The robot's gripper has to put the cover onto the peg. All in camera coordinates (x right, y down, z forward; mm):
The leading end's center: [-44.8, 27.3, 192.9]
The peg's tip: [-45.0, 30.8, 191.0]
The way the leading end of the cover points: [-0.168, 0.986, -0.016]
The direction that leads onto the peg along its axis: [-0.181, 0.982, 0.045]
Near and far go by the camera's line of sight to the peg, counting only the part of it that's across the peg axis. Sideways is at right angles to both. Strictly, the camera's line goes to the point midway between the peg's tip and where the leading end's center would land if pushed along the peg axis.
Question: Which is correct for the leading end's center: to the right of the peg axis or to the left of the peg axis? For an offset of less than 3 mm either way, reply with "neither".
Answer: neither
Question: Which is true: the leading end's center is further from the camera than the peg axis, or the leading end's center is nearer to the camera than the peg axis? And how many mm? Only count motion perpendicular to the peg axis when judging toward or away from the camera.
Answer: further, 2.1 mm
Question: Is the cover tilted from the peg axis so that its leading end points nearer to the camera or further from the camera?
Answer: nearer
